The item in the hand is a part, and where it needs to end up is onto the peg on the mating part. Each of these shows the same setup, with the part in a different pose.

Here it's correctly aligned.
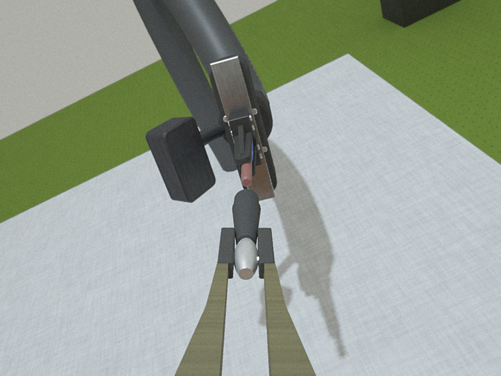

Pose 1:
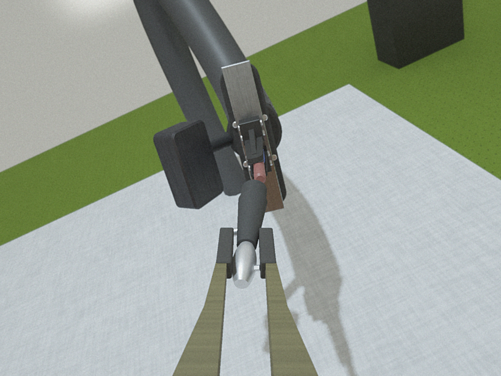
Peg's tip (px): (260, 179)
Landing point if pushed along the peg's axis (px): (253, 181)

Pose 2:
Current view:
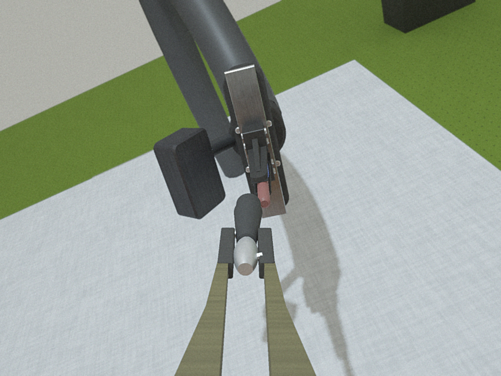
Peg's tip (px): (264, 204)
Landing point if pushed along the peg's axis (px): (248, 203)

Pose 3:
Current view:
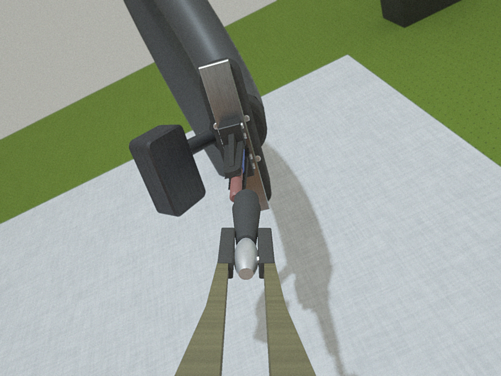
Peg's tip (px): (235, 198)
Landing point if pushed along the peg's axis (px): (246, 199)

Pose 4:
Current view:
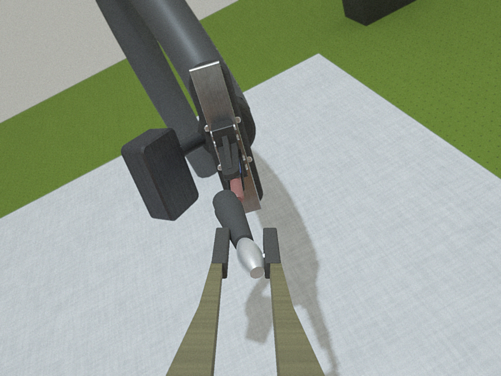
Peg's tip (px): (238, 200)
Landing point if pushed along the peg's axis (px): (224, 199)

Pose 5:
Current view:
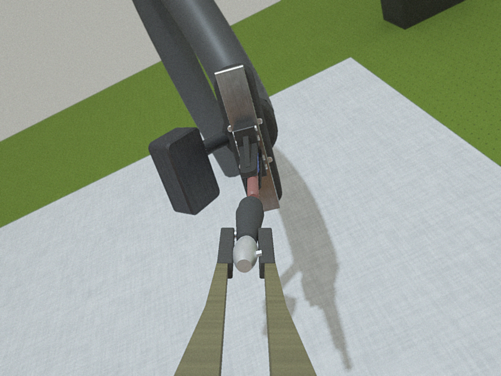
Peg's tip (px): (253, 197)
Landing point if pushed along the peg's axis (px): (250, 197)

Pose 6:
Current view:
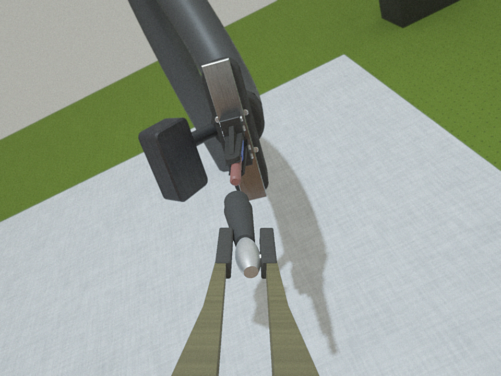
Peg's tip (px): (235, 181)
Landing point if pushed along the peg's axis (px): (237, 179)

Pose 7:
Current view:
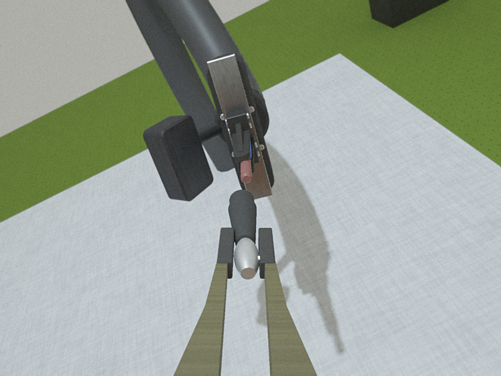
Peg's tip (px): (246, 179)
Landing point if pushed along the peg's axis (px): (241, 182)
